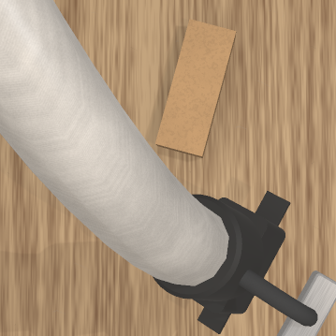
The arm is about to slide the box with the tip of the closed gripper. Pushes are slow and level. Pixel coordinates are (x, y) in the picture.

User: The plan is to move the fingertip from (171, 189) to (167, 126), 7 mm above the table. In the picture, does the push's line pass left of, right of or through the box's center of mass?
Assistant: Left of it

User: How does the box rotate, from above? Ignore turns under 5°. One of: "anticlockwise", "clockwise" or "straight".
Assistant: clockwise
